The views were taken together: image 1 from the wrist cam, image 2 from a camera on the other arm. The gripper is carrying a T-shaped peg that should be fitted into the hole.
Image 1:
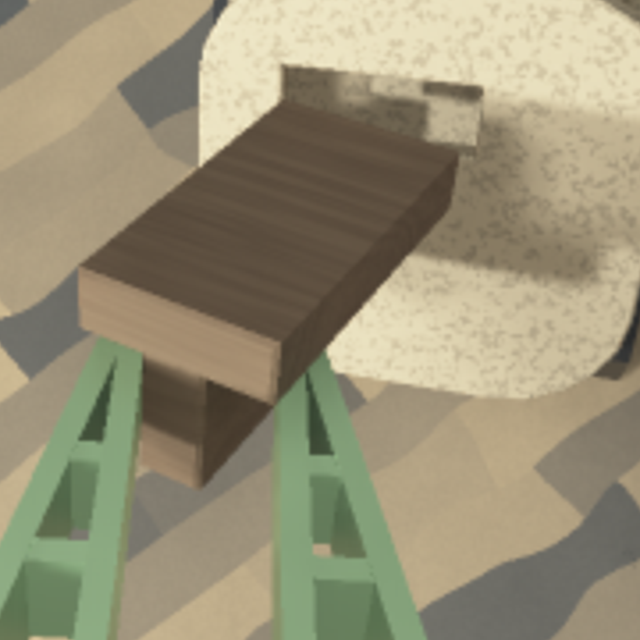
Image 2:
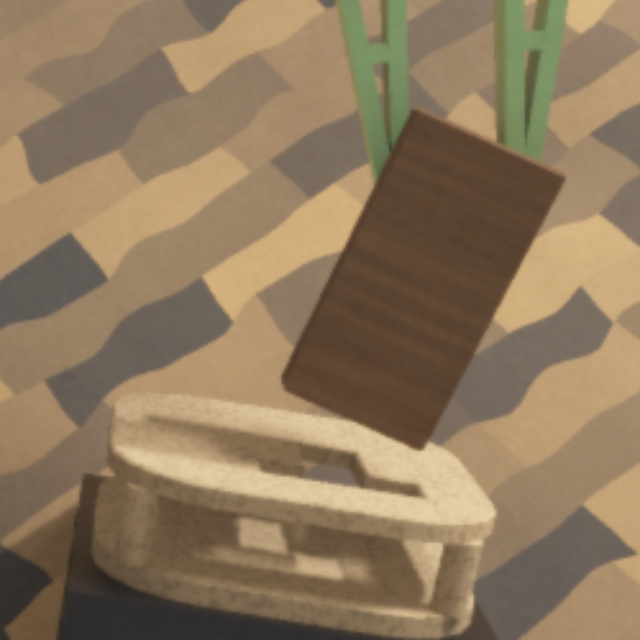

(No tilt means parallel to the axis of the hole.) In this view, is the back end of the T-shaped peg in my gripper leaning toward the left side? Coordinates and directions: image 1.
Yes
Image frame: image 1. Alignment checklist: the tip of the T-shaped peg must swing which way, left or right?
left
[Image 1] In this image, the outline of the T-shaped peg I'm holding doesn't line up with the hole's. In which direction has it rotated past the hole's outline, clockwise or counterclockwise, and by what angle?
Clockwise, 3°.
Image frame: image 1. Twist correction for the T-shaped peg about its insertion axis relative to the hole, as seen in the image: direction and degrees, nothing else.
counterclockwise 3°
